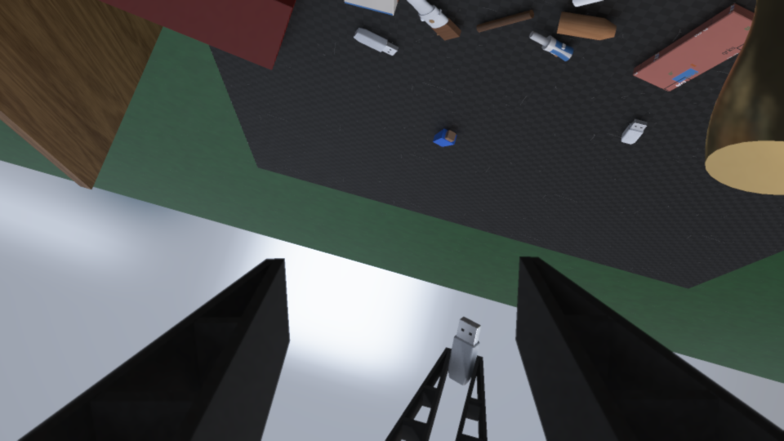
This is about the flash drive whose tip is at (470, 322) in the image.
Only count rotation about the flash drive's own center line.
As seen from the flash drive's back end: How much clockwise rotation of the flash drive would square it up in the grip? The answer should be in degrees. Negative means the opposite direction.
22.6

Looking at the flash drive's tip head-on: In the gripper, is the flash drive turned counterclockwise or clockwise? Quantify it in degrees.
clockwise, 22.6°

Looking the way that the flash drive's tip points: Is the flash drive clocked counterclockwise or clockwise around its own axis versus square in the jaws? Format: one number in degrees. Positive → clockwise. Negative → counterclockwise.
-22.6
